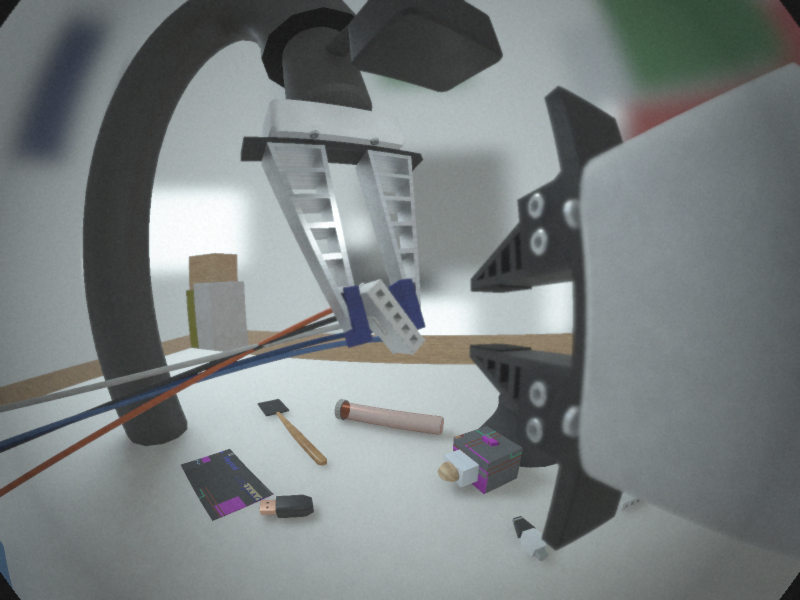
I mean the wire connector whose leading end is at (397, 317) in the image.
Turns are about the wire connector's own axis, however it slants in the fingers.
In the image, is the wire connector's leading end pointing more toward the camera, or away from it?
Toward

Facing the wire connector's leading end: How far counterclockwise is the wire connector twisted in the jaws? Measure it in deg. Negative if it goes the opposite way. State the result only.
30
